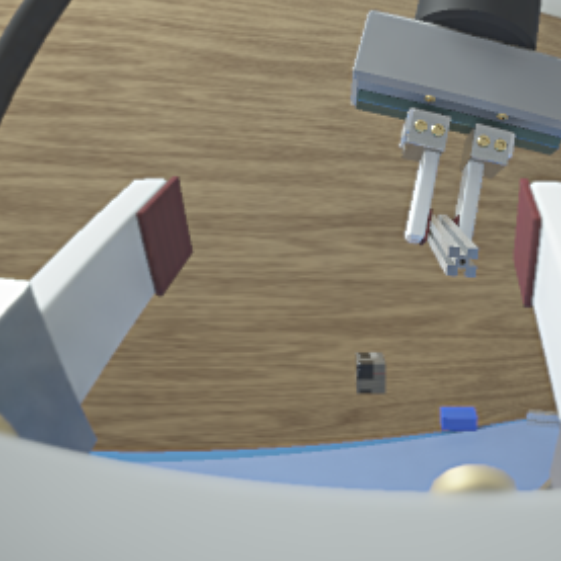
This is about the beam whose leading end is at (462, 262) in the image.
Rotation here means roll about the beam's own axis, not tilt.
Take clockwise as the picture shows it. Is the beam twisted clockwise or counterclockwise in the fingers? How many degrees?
8° counterclockwise
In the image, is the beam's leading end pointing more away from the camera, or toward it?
Toward
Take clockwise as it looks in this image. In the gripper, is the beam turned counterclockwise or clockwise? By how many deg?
8° counterclockwise
